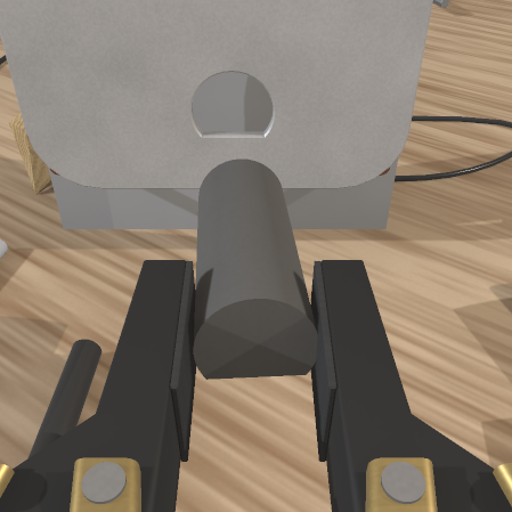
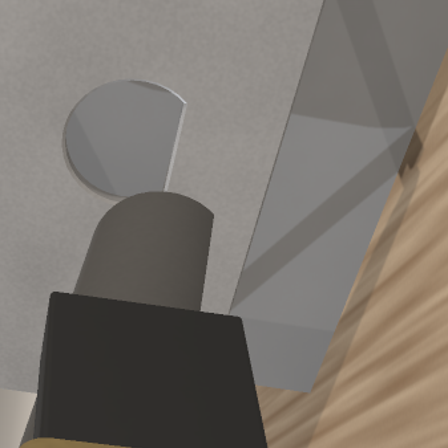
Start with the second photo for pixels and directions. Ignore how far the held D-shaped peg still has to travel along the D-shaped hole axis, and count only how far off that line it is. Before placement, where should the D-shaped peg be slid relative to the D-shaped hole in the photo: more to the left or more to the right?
It should be slid more to the left.
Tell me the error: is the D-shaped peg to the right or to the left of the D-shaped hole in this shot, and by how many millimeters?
To the right, 4.3 millimeters
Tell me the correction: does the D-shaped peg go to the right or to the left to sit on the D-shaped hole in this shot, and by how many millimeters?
To the left, 4.3 millimeters
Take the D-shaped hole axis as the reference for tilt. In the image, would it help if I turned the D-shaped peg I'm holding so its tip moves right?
No
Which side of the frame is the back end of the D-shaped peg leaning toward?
Left
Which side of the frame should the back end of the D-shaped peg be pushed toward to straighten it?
Right
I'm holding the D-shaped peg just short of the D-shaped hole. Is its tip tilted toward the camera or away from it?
Away from the camera.
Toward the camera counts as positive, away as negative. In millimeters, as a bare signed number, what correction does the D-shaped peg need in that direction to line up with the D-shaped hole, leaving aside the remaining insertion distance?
-2.0
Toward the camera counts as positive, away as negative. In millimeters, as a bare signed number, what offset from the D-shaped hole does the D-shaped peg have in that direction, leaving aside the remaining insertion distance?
2.0
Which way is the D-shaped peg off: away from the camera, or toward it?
toward
